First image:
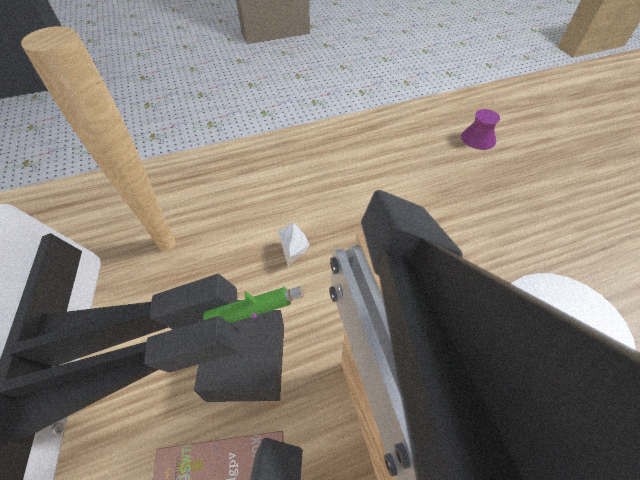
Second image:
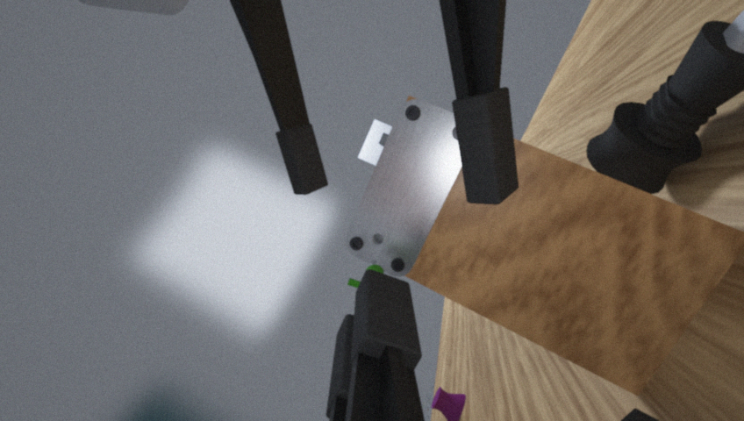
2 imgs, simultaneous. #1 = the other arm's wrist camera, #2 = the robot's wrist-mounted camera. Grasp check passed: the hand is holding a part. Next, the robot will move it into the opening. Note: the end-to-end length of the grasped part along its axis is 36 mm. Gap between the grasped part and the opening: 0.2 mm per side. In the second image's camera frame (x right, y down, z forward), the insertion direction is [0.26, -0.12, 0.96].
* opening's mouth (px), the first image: (341, 290)
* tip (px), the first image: (302, 291)
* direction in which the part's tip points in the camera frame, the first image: [0.94, -0.30, -0.18]
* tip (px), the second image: (374, 264)
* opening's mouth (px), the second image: (377, 239)
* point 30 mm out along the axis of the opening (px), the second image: (354, 258)
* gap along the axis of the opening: 12.0 mm
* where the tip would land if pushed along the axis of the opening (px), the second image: (382, 256)
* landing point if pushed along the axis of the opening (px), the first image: (335, 283)
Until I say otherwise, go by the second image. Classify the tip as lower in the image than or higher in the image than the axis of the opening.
lower
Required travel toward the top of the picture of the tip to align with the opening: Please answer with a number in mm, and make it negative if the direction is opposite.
6.9
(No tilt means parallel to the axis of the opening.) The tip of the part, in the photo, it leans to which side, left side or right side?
left
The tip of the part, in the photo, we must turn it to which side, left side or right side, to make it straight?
right
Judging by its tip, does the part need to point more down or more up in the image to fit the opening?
down
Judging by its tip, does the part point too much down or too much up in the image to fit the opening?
up
